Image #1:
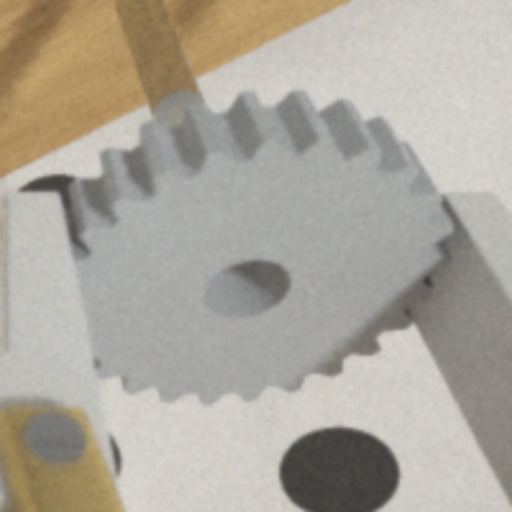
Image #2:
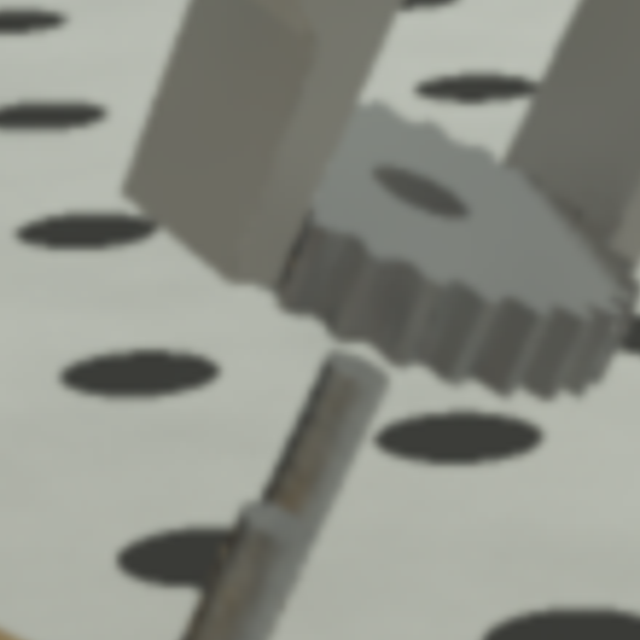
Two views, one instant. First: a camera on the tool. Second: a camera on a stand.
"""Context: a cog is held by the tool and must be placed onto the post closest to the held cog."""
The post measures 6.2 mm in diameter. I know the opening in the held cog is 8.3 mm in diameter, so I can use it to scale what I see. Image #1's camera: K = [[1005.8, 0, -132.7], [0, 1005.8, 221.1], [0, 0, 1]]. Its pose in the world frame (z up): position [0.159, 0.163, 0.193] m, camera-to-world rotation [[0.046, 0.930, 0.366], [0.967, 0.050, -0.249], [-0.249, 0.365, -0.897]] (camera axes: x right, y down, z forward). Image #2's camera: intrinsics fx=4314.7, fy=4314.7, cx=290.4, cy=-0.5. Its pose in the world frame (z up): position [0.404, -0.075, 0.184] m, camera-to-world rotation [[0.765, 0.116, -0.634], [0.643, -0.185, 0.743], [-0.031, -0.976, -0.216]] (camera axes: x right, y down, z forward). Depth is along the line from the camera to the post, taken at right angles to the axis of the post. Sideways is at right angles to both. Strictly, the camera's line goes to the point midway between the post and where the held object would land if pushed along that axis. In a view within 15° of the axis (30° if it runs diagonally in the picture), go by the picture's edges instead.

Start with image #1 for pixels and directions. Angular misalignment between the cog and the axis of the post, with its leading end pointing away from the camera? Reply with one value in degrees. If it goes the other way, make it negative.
0
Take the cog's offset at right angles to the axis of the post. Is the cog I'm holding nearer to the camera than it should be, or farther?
It's nearer than it should be.
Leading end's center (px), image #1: x=227, y=238
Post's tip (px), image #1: x=179, y=112
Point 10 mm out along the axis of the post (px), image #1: x=199, y=166
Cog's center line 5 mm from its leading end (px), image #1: x=241, y=273
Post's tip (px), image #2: x=277, y=522
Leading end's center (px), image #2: x=383, y=273
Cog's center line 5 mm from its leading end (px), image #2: x=409, y=217
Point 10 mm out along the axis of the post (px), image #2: x=327, y=414
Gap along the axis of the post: 22 mm
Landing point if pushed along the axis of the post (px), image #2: x=269, y=517
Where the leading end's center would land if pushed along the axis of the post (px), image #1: x=179, y=107
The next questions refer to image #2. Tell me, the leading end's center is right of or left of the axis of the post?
Left
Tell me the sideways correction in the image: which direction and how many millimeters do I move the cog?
Right, 1 mm
